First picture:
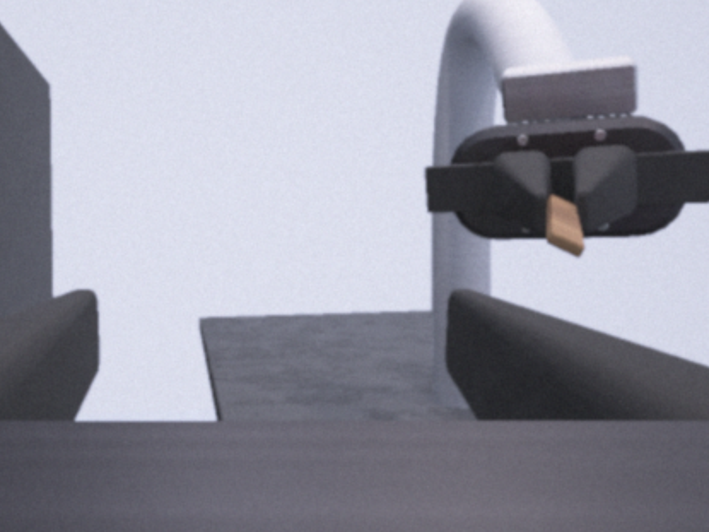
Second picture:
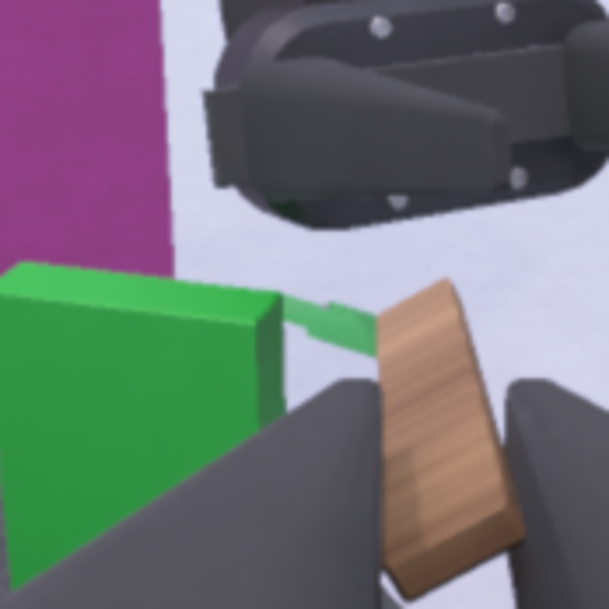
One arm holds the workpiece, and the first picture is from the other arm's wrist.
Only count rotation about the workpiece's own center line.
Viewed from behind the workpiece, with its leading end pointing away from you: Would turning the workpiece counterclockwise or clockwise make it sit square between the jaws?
Clockwise
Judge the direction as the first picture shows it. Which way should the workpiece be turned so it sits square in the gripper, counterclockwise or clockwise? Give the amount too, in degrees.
29° counterclockwise
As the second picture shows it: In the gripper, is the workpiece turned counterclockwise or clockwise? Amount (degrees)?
29° counterclockwise
